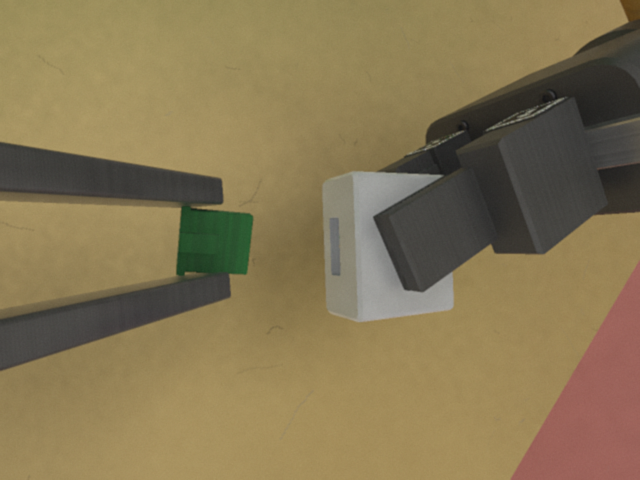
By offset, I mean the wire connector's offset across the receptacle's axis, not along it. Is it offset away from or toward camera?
Away
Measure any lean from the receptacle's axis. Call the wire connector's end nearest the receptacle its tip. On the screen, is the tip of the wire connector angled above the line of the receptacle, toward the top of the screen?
No
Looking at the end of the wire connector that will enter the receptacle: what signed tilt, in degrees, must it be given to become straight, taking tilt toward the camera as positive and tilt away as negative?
-5.7°
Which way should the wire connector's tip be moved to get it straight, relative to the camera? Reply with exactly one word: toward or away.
away
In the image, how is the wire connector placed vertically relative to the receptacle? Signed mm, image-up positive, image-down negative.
+1.6 mm
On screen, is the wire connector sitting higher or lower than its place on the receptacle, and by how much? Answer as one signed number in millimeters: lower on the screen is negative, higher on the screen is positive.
+1.6 mm
